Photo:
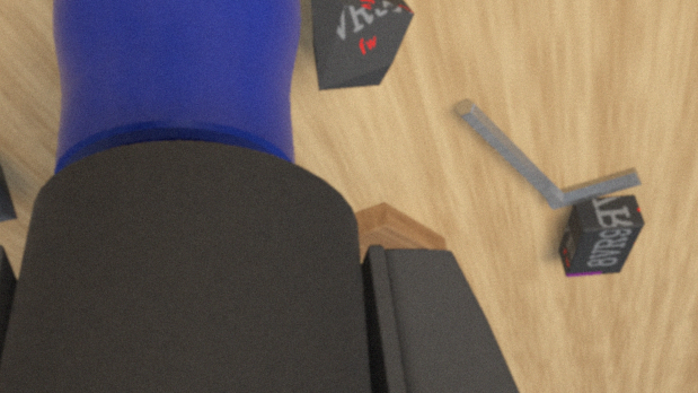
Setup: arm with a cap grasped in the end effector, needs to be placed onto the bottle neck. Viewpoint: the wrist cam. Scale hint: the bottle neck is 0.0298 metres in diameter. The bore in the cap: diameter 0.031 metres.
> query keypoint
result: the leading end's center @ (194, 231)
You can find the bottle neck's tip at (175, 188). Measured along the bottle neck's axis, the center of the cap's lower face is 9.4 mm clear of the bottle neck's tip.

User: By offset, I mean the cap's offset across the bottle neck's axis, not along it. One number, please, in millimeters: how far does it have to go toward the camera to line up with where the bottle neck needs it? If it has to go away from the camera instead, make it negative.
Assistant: -8.2 mm
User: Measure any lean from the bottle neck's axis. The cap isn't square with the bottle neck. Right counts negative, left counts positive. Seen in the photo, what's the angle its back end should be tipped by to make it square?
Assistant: -3.7°
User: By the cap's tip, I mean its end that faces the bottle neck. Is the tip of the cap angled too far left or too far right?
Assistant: Too far right
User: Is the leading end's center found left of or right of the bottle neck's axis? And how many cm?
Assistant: Right, 0.22 cm
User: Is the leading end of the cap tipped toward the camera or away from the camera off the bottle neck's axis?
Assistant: Away
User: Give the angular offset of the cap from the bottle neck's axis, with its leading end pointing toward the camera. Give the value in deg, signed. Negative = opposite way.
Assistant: -3.5
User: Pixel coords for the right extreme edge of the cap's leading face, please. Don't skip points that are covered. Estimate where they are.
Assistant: (356, 240)
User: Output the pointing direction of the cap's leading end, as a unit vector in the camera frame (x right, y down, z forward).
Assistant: [0.06, -0.77, 0.63]
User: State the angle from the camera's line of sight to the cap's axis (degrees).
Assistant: 61.8 deg
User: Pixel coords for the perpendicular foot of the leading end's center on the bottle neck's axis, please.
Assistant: (174, 261)
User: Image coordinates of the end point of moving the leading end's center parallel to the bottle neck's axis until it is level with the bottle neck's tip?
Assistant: (193, 155)
